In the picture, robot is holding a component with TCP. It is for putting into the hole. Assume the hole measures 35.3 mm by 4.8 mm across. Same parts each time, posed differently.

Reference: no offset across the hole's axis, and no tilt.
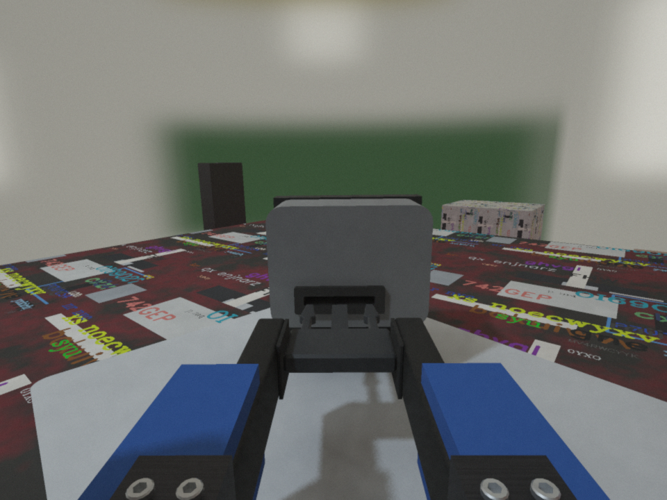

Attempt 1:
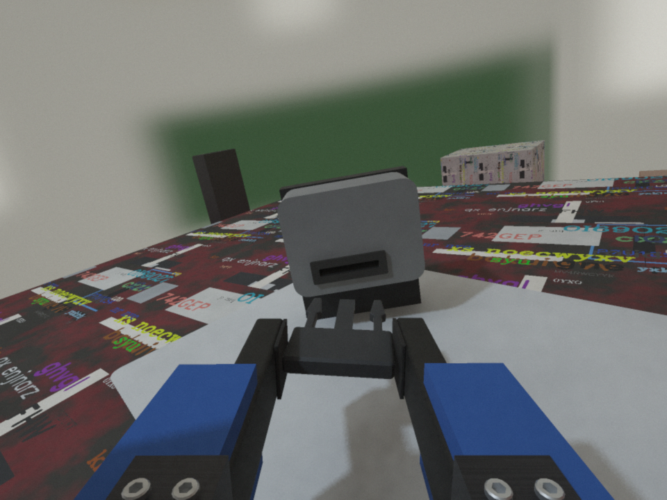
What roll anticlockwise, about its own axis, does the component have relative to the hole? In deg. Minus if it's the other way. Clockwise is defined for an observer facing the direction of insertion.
-9
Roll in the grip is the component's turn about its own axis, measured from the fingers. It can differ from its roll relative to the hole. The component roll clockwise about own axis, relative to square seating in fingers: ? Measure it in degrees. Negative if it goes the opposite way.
0
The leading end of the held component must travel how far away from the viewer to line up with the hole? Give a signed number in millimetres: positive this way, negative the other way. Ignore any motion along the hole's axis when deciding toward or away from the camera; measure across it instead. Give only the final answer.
1.4

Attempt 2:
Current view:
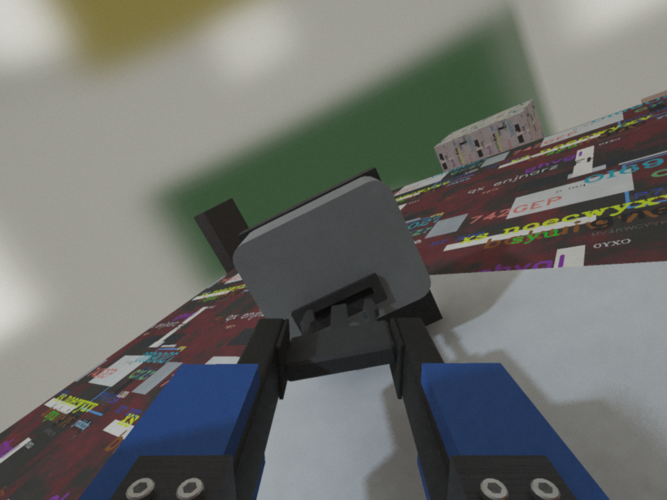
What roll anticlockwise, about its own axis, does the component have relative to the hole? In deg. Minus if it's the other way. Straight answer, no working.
-14
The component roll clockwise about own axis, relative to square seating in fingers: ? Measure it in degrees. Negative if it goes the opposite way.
-11
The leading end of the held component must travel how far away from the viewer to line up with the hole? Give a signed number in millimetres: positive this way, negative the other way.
0.0

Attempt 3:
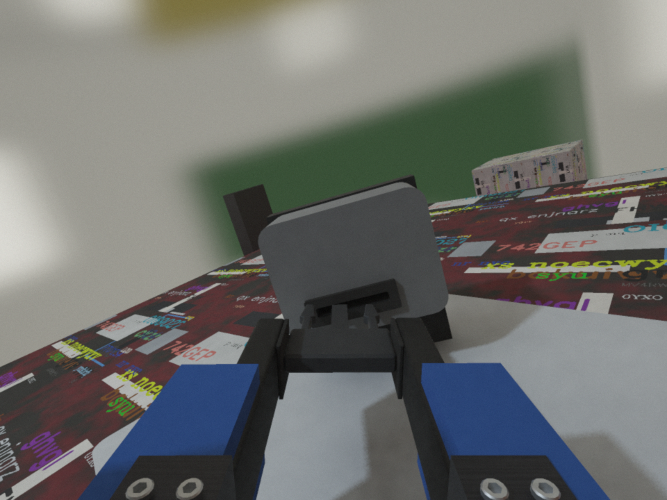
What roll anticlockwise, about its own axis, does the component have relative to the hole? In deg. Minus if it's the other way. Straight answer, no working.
-16
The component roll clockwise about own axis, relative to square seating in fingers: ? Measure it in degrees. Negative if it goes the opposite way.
0
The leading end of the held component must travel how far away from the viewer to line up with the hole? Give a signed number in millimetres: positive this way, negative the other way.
-1.1

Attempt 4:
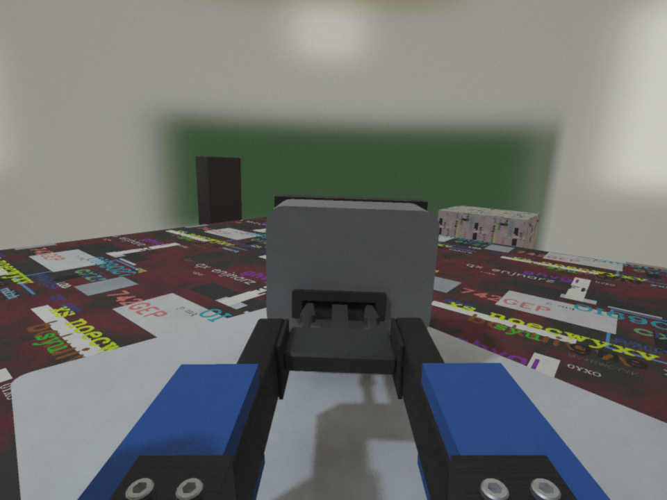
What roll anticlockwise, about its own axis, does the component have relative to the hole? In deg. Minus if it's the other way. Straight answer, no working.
0
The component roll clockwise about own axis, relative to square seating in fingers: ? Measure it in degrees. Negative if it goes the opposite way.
3
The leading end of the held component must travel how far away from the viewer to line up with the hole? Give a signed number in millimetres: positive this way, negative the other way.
0.1

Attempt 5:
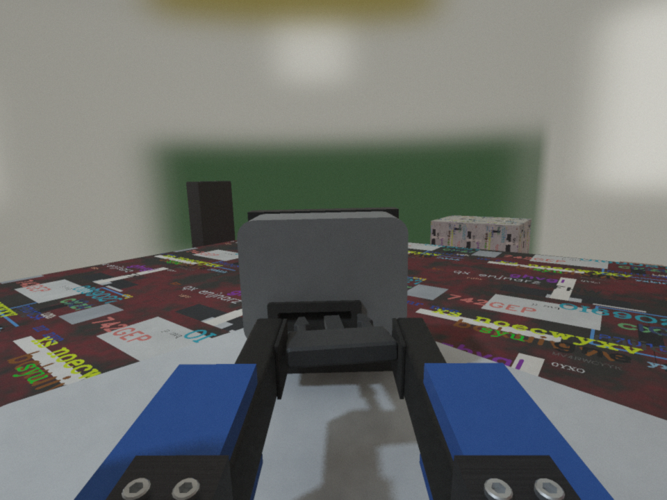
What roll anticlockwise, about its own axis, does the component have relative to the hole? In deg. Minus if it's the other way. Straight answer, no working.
1
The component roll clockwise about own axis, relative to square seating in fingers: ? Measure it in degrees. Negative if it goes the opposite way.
-2
